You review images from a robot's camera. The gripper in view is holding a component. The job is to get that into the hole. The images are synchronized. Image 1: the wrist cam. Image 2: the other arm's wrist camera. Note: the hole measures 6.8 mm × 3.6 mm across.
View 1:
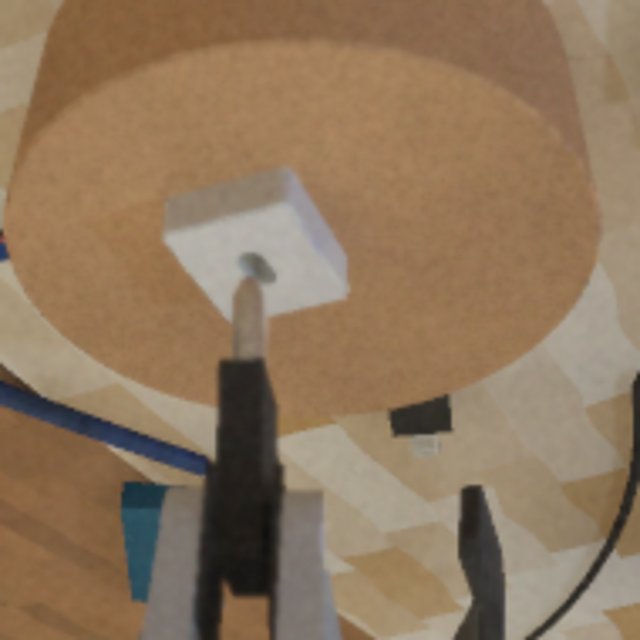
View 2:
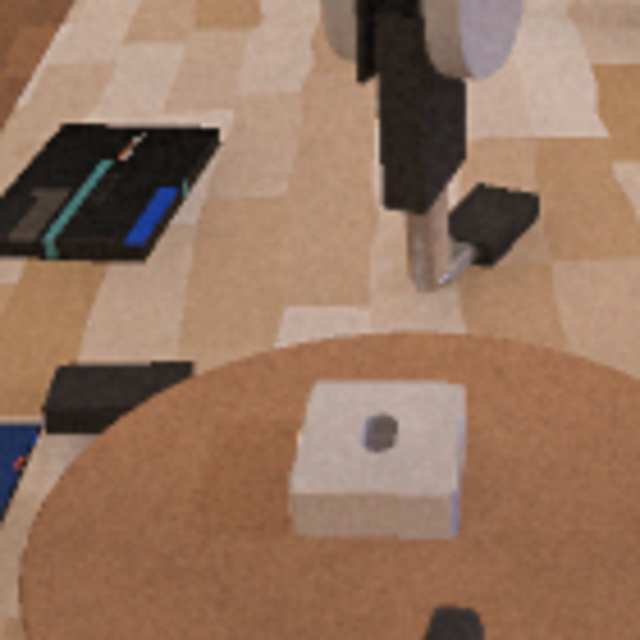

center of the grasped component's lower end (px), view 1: [250, 287]
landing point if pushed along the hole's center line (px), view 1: [255, 205]

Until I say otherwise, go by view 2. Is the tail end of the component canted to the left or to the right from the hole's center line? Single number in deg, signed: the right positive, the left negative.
-1

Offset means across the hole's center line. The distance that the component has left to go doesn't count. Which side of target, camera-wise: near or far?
Far.

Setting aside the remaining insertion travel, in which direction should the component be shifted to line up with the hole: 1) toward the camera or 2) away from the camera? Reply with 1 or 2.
1

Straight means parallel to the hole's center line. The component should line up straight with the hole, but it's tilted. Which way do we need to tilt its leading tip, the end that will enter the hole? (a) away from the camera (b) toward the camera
b

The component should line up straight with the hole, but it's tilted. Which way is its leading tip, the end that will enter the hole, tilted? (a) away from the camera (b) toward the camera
a
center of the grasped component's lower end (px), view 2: [429, 281]
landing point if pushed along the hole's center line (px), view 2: [432, 375]
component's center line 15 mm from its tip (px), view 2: [424, 158]

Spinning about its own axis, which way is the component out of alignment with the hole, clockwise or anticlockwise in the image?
It's out clockwise.
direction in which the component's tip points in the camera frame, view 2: [-0.06, 0.79, 0.60]

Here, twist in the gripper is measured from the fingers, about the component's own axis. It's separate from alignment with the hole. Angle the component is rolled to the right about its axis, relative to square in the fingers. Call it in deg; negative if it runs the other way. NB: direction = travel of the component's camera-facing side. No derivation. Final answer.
+5
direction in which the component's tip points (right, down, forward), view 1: [-0.02, -0.72, 0.70]
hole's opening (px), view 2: [379, 432]
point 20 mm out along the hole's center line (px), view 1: [250, 409]
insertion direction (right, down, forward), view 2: [-0.06, 0.84, 0.54]
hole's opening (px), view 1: [256, 269]
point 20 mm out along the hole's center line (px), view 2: [370, 263]
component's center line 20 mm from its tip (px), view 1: [248, 455]
